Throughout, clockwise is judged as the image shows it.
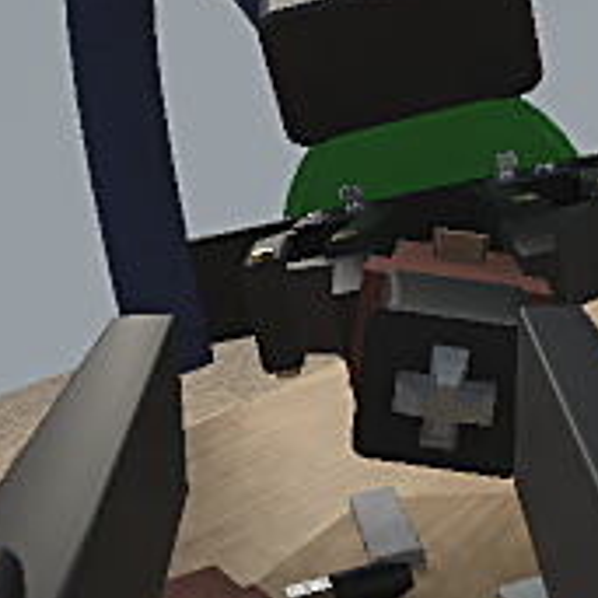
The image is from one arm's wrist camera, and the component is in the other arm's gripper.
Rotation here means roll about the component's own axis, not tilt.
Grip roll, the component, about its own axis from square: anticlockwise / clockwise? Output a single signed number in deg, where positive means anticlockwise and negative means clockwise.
-19
